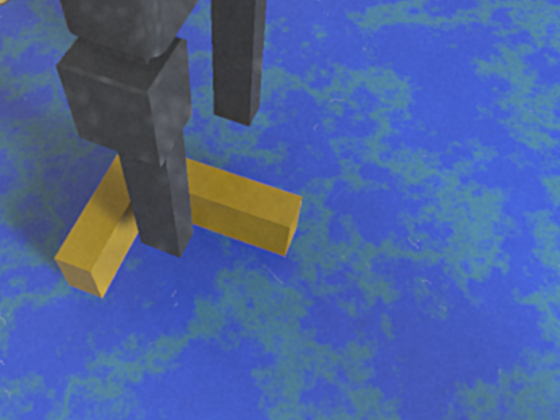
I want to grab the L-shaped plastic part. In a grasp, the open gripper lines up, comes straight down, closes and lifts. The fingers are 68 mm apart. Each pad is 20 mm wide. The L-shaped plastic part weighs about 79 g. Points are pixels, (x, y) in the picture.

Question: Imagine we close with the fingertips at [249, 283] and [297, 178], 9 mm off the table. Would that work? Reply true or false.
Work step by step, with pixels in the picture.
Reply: Way in: clear.
The fingers overlap it by 22 mm from their tips.
Width at the pads: 18 mm
Once gripped, the pads press on it head-on.
Weight: about 79 g
Center of mass: [170, 209], 57 mm horizontally from the middle of where it's gripped
The pads can hold that.
Answer: true
